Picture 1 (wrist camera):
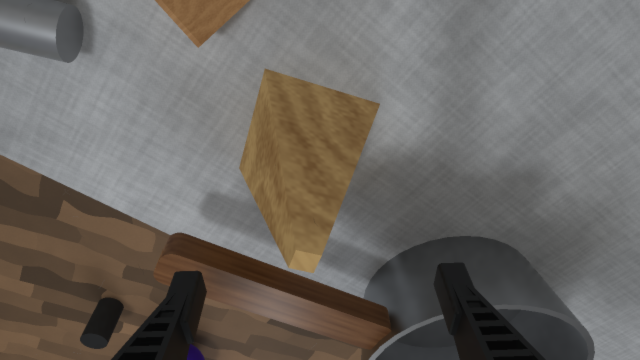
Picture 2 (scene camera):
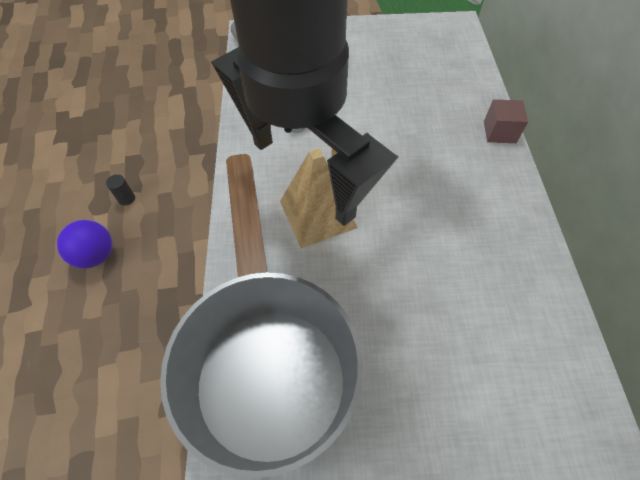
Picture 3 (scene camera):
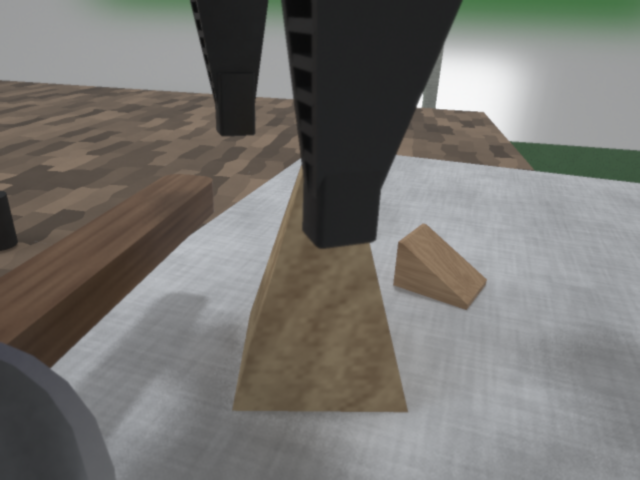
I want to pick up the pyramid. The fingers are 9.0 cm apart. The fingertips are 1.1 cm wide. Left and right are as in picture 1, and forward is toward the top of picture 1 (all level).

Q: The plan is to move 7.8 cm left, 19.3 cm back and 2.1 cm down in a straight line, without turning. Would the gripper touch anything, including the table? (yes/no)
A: no
